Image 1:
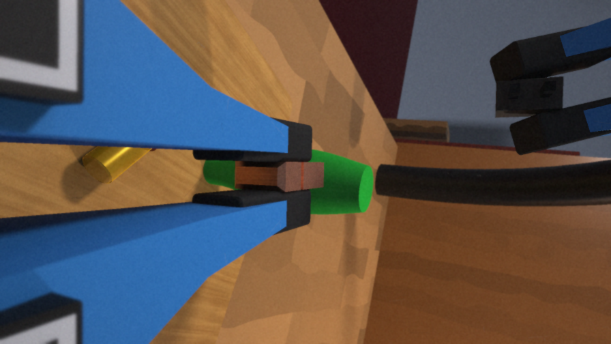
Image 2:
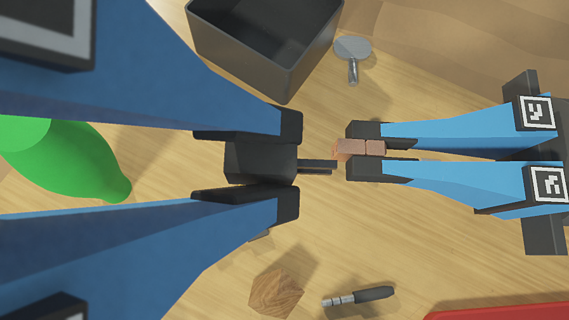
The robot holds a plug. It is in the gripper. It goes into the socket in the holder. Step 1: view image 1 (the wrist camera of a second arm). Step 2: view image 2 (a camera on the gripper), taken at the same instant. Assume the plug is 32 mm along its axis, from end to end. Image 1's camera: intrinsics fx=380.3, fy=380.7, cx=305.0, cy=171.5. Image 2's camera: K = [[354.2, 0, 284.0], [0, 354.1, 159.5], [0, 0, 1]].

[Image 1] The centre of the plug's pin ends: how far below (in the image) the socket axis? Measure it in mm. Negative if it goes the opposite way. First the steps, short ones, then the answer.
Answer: Tip at (532, 87), socket at (300, 173)
Gap along the axis ≈ 13.9 mm
Pushed straight in, it lands at (536, 76)
Its miss has a component of 86.7 px toward the top of the picture
Scale that way ≈ 3.74 px/mm
Offset = 86.7 / 3.74 = 23.2 mm
Answer: -23.2
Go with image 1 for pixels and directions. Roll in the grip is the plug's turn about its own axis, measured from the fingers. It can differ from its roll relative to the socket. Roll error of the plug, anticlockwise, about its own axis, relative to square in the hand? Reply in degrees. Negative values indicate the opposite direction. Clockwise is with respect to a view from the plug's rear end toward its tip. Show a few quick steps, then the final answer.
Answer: Across its tip, its midline runs from (510, 88) to (555, 85)
Square in the fingers, that would run from (510, 93) to (555, 79)
So it's rolled about 16° anticlockwise
Answer: 16
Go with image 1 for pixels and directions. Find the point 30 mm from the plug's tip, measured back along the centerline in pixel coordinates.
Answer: (524, 102)
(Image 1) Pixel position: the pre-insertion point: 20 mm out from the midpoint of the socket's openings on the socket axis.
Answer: (327, 172)
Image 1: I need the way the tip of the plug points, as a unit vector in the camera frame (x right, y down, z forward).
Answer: [-0.44, 0.03, -0.90]
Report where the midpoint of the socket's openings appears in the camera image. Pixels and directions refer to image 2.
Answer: (334, 150)
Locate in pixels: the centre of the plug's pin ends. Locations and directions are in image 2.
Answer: (333, 168)
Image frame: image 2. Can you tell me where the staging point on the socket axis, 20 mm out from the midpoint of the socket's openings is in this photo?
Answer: (293, 147)
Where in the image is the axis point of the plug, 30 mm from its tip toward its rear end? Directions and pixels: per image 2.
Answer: (234, 164)
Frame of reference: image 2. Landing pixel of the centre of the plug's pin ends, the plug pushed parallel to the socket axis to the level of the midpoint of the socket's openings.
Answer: (378, 170)
